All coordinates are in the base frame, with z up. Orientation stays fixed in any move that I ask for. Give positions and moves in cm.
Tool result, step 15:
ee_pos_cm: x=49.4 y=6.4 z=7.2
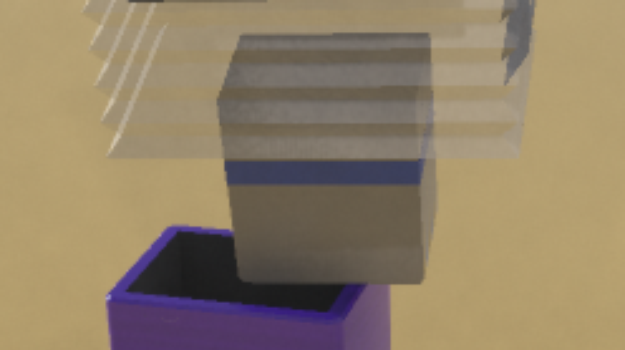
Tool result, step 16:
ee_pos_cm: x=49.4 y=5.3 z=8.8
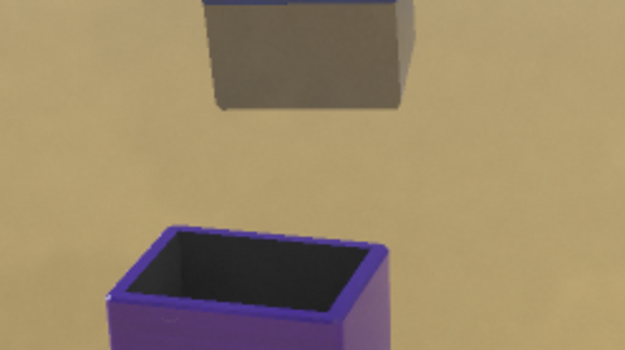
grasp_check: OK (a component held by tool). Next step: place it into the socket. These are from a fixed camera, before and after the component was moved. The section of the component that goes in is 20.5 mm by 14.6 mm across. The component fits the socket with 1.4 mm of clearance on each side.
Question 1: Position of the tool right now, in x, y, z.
x=49.4 y=5.3 z=8.8

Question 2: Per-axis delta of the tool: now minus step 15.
x=0.0 y=-1.1 z=1.6
